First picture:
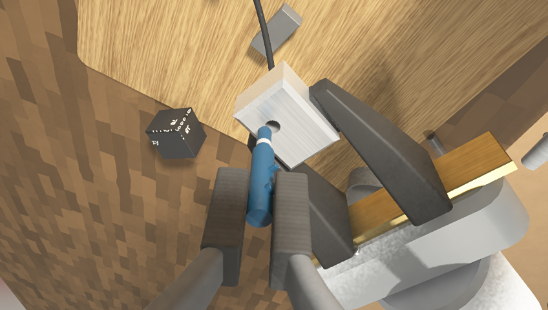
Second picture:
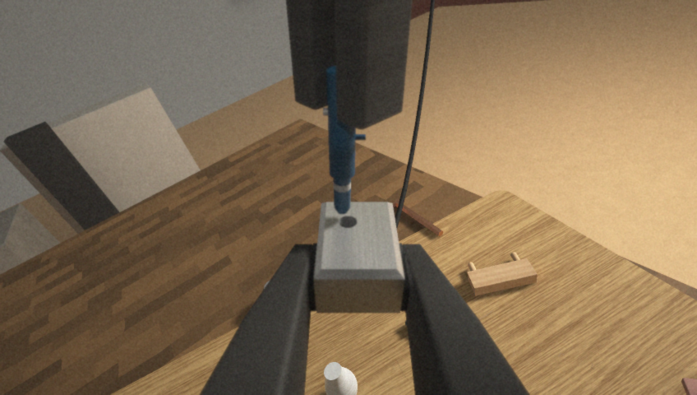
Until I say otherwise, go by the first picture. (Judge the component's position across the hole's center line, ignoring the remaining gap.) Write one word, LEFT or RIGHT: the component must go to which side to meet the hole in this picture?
RIGHT
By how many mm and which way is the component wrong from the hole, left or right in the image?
3 mm left
